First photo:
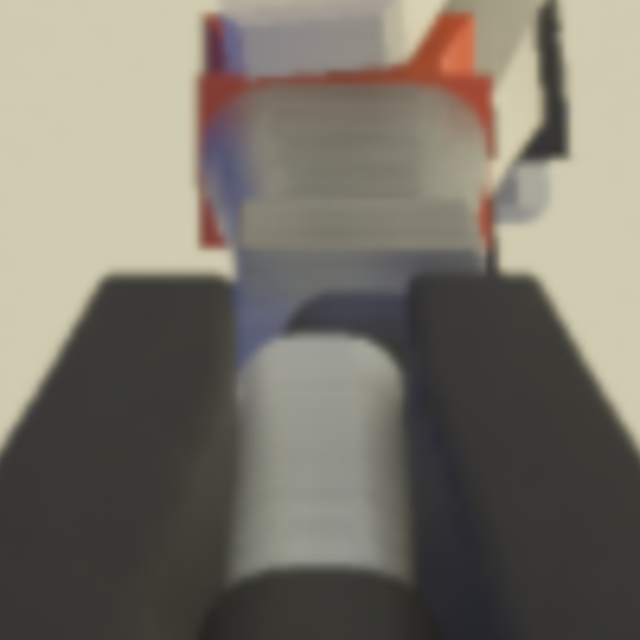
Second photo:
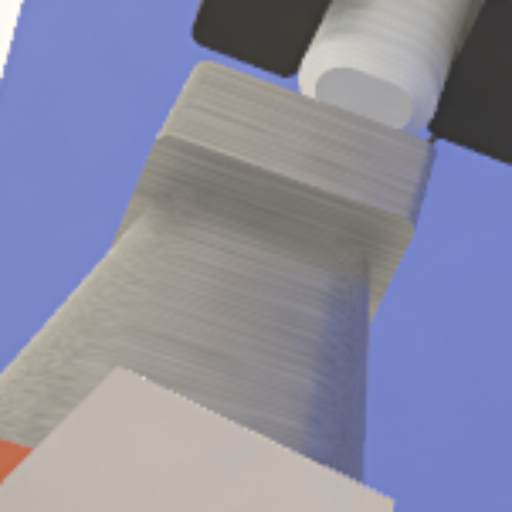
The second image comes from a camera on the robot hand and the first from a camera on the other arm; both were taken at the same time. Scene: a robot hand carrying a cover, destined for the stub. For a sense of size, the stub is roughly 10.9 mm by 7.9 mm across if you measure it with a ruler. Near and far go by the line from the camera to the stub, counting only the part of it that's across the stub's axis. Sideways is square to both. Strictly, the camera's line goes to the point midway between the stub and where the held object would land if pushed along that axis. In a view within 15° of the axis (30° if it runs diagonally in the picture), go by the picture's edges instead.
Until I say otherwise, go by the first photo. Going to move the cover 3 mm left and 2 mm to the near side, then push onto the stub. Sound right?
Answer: Yes. It's already straight, so go ahead.
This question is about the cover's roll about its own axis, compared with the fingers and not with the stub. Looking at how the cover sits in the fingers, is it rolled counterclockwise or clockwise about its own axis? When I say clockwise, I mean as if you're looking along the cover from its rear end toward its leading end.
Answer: counterclockwise
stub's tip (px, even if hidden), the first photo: (319, 382)
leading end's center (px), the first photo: (360, 343)
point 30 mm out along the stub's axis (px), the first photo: (319, 230)
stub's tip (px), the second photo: (364, 99)
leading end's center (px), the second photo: (287, 178)
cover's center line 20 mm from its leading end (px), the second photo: (218, 350)
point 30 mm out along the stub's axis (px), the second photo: (267, 338)
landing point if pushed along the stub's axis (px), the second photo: (321, 102)
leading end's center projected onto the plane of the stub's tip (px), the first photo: (362, 404)
